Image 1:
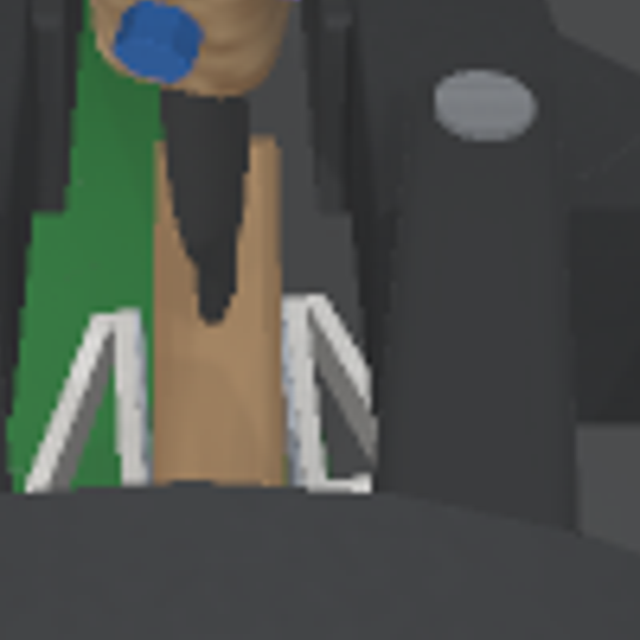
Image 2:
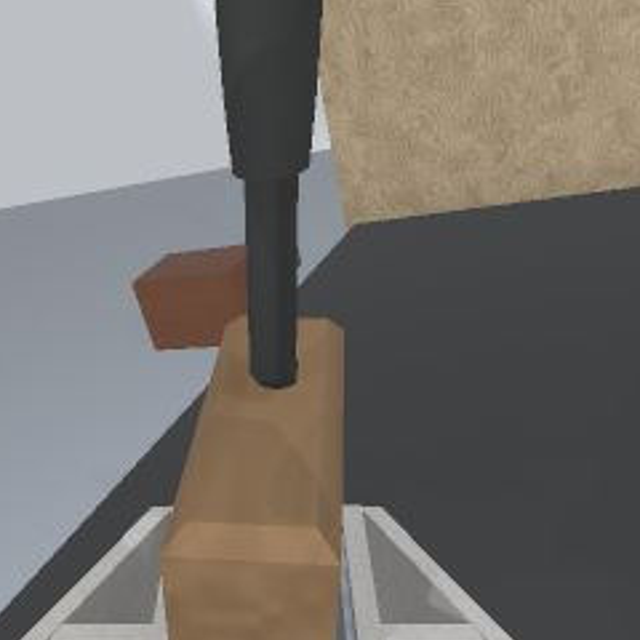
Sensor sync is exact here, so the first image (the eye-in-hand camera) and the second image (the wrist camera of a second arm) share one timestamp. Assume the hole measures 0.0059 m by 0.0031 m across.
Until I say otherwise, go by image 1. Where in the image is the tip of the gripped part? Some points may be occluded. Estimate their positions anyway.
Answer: (217, 295)
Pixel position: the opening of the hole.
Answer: (218, 267)
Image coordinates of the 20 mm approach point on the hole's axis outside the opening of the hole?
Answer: (217, 163)
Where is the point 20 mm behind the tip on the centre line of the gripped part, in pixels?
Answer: (210, 184)
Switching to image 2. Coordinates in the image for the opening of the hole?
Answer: (277, 371)
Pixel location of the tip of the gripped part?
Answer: (273, 367)
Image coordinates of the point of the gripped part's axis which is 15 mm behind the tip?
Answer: (271, 128)
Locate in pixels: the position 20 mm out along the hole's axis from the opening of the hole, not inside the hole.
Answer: (281, 56)
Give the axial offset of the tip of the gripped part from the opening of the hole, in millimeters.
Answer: 1.7 mm
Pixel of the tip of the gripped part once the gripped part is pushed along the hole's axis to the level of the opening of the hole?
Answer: (273, 389)
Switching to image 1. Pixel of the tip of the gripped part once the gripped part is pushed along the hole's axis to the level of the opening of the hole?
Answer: (217, 303)
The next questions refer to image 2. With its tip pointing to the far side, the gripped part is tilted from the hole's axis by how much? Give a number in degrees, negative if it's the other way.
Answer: -2
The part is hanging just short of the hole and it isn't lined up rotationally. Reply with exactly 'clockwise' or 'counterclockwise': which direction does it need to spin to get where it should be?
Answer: counterclockwise
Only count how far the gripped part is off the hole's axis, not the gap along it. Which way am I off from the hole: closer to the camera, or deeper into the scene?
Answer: Closer to the camera.
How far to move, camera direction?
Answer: 2.9 mm away from the camera.
